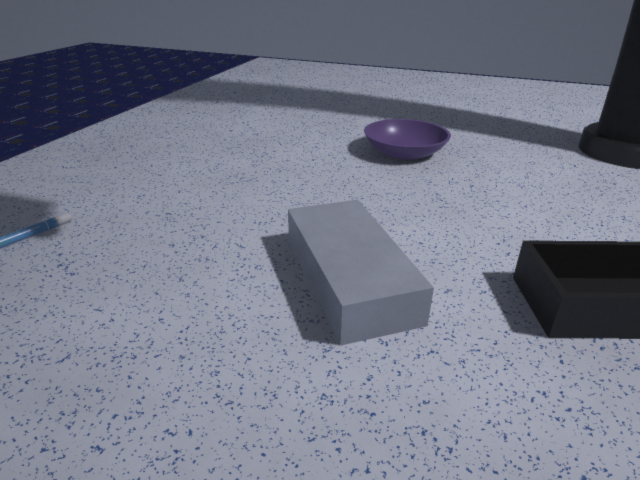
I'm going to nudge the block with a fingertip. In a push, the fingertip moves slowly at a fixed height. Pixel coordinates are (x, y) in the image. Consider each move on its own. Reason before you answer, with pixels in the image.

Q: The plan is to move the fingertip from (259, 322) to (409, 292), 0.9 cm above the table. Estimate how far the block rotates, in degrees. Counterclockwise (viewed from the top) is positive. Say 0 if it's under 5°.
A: Center of mass: (350, 261)
Looking along the push, its line passes 3.3 cm right of the center of mass.
Pushing on the right turns it counterclockwise.
Answer: 46

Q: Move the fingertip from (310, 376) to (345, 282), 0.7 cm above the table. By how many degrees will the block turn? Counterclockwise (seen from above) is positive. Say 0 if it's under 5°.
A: Center of mass: (350, 261)
The line of the push goes through the center of mass.
The fingertip meets that side 57° from head-on, so it slides along it, and the force ends up right of the center of mass.
That turns it counterclockwise.
Answer: 19
